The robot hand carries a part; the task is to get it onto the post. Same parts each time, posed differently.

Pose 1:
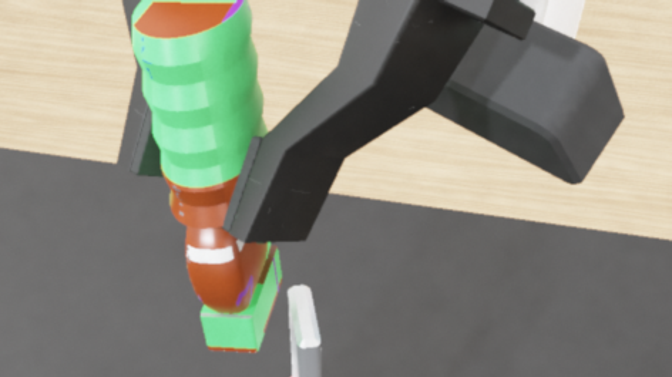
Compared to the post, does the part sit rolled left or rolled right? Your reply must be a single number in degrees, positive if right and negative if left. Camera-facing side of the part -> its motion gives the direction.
-18
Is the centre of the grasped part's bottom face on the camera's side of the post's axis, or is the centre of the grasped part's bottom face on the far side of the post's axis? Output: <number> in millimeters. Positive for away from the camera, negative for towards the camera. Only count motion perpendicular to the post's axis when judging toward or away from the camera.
-1.1
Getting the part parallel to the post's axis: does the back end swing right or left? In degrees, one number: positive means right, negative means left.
4
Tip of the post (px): [303, 311]
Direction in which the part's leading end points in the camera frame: [0.03, 0.71, 0.70]

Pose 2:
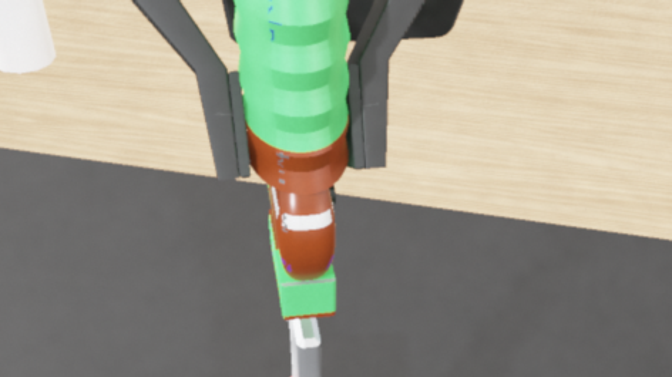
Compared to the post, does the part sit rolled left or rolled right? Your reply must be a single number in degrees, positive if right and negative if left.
0
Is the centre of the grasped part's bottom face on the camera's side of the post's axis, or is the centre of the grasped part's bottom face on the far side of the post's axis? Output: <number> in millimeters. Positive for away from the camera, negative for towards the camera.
0.0
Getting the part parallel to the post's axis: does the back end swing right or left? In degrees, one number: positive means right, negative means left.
0
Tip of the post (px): [303, 311]
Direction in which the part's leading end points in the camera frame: [-0.04, 0.67, 0.75]

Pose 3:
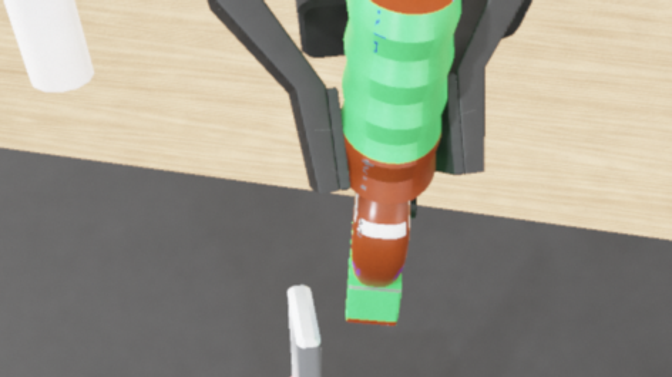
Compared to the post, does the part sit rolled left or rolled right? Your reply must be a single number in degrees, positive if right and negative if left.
-12
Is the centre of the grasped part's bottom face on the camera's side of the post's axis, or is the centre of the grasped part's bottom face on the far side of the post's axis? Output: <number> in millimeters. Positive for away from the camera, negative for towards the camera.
1.8
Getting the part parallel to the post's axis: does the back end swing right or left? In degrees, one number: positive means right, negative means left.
-3
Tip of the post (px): [303, 311]
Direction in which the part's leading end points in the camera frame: [-0.09, 0.67, 0.74]

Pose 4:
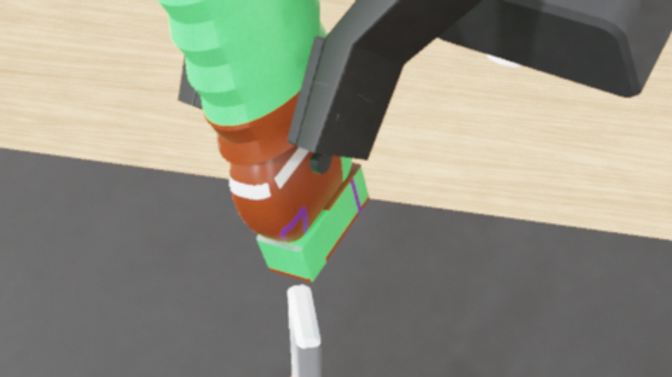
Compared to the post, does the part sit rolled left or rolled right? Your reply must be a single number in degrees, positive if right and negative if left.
-39
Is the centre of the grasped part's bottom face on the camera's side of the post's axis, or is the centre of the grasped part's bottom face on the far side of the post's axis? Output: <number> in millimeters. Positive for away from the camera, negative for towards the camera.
5.7
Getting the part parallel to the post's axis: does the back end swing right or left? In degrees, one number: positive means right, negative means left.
13
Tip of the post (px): [303, 311]
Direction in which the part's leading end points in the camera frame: [0.18, 0.55, 0.81]

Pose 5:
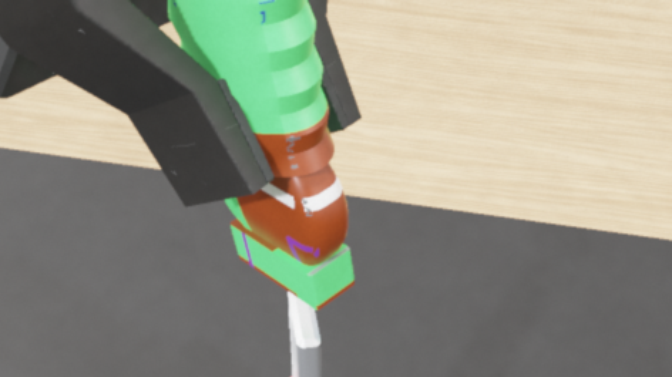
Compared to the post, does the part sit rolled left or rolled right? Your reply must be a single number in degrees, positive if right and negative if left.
34
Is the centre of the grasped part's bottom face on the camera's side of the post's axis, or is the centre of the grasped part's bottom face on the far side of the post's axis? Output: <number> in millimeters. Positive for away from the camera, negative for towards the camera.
-2.3
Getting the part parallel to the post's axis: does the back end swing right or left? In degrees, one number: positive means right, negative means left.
7
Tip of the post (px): [303, 311]
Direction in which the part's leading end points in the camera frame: [0.09, 0.65, 0.76]

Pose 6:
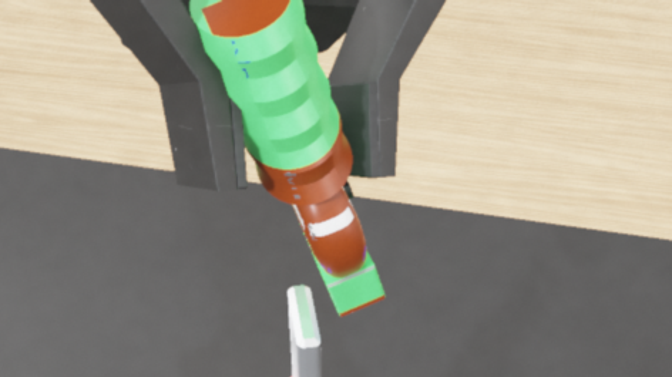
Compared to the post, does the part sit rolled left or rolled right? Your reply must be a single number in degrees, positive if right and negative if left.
7
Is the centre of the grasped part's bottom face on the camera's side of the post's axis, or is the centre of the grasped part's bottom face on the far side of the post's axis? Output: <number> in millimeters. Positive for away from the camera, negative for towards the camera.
9.9
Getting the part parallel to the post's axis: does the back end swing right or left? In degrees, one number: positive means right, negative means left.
16
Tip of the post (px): [303, 311]
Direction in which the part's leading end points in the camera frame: [0.24, 0.59, 0.77]

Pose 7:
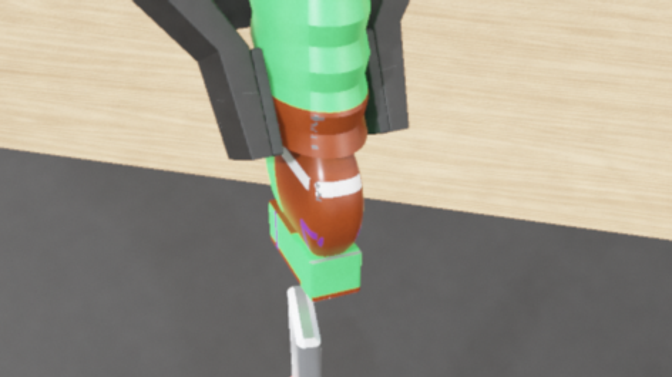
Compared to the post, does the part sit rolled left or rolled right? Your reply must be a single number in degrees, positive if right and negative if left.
13
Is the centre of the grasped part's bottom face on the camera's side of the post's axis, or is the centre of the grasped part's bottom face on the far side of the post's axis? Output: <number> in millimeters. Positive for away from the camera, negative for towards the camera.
0.4
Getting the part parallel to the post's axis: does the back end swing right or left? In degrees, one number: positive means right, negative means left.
0
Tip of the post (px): [303, 311]
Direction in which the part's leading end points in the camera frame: [-0.03, 0.73, 0.68]

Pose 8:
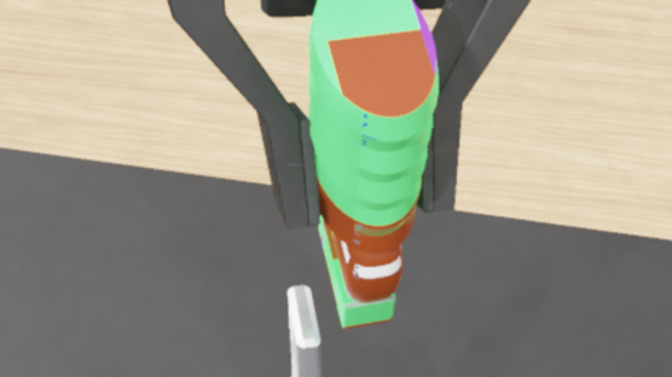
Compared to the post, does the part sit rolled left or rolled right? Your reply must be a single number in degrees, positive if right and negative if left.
4
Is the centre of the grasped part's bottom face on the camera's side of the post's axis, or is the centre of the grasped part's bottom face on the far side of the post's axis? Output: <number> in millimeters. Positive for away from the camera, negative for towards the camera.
1.9
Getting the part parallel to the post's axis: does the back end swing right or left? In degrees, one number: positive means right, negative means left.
-1
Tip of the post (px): [303, 311]
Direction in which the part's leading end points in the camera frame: [-0.08, 0.38, 0.92]
